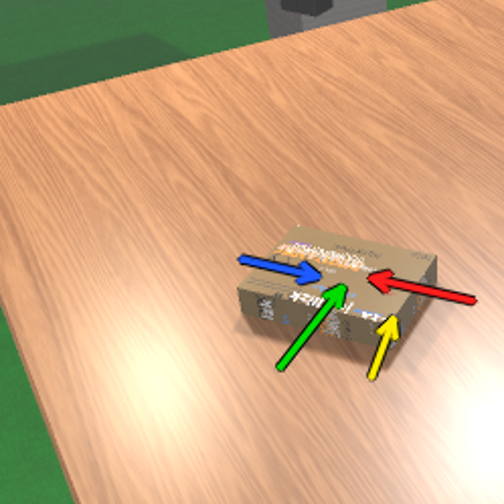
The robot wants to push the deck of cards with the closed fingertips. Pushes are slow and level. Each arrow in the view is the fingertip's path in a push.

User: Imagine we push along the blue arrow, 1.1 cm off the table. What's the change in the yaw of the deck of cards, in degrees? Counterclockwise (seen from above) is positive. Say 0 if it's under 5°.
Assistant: 0

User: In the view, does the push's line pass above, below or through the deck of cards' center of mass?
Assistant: Through it

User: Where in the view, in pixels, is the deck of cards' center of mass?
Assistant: (340, 283)

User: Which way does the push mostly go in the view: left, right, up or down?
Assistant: right

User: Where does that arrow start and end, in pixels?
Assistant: From (242, 259) to (317, 276)
